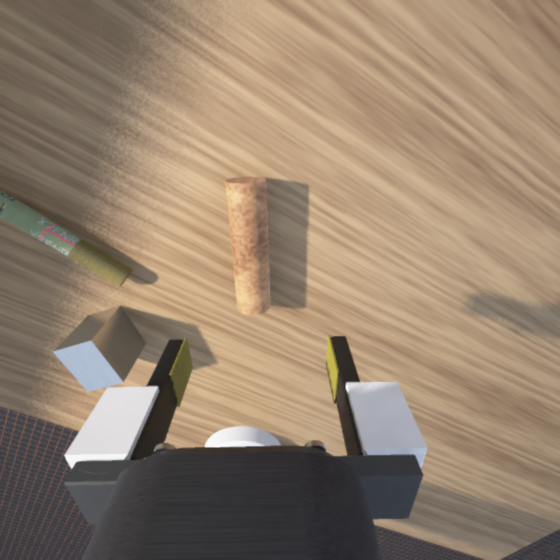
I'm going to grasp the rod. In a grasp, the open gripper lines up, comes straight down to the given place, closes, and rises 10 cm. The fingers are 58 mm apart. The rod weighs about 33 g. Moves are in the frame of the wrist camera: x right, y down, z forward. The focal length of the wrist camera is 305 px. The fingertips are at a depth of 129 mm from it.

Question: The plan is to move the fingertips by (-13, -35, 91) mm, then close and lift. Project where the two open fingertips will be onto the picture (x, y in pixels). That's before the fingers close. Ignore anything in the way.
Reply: (209, 274) and (289, 272)

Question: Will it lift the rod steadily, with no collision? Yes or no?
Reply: No

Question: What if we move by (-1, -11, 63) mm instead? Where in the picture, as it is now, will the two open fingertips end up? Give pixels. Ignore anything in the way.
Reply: (217, 311) and (309, 309)

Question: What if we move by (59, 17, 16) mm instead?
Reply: (323, 379) and (445, 377)
